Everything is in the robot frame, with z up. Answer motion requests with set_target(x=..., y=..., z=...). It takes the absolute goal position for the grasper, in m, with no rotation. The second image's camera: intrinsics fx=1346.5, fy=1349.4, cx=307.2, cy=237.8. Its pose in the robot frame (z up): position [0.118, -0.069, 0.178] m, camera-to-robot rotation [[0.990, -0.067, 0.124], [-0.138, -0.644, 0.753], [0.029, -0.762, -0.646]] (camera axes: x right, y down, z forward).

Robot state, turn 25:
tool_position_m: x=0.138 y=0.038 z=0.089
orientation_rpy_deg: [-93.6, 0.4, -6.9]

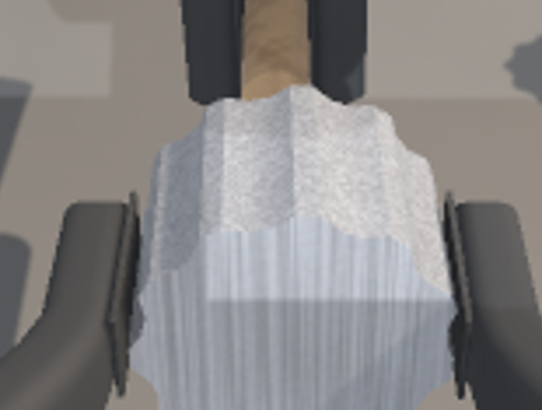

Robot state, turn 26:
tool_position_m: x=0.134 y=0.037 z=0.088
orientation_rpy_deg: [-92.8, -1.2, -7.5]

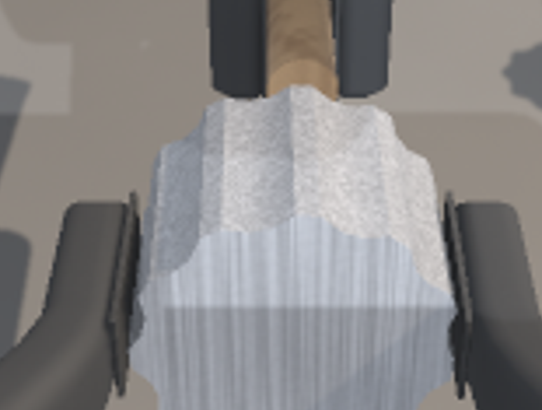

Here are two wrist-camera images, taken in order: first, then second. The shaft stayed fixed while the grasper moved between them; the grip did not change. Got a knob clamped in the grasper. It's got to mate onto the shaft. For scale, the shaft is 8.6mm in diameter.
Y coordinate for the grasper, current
0.037 m
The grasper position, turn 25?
x=0.138 y=0.038 z=0.089
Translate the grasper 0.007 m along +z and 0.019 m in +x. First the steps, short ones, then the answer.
Now at x=0.134 y=0.037 z=0.088
Move by x=0.019 y=0.000 z=0.007
x: 0.134 + 0.019 = 0.153
y: 0.037 + 0.000 = 0.037
z: 0.088 + 0.007 = 0.095
=> set_target(x=0.153, y=0.037, z=0.095)
